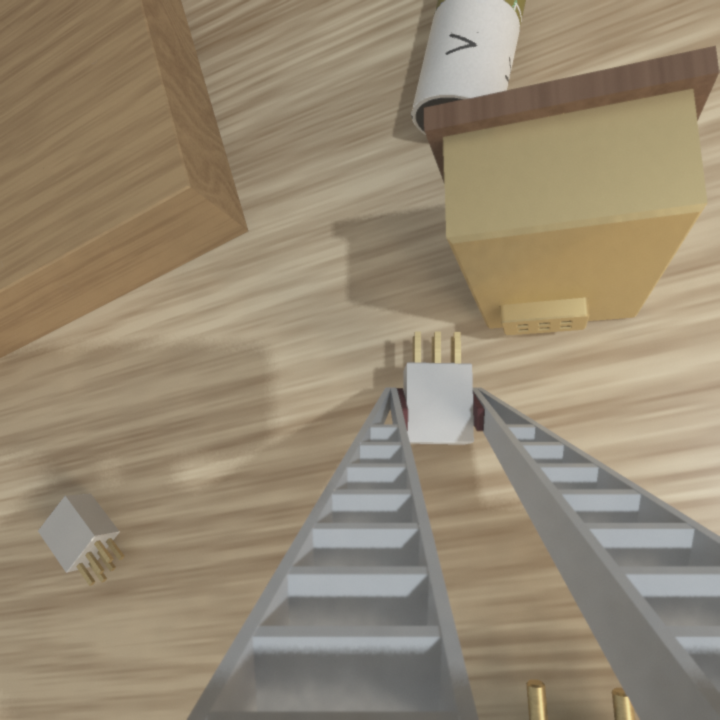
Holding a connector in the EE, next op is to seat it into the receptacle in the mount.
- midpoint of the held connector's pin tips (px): (436, 334)
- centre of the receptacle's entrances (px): (544, 326)
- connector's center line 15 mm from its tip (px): (436, 391)
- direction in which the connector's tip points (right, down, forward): [0.02, -0.98, 0.19]
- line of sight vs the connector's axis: 76.2°

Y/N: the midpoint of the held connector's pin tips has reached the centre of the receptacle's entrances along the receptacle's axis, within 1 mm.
yes
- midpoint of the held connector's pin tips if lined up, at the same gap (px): (544, 327)
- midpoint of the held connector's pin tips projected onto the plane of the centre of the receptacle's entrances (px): (436, 333)

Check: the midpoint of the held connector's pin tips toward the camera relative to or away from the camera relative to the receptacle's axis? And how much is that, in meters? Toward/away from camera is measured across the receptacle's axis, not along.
0.0014 m away

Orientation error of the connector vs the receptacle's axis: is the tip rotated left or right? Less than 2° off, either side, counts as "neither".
neither

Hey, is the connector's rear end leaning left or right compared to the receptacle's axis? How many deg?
0.8° left

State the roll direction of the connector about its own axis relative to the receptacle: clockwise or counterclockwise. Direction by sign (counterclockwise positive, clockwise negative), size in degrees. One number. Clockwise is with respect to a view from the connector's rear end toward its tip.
-19.0

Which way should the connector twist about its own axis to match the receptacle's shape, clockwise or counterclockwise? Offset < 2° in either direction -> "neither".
counterclockwise

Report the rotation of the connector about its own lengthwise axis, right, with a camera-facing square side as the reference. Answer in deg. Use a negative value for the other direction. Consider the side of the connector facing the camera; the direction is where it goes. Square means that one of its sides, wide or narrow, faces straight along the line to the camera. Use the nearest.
8.1
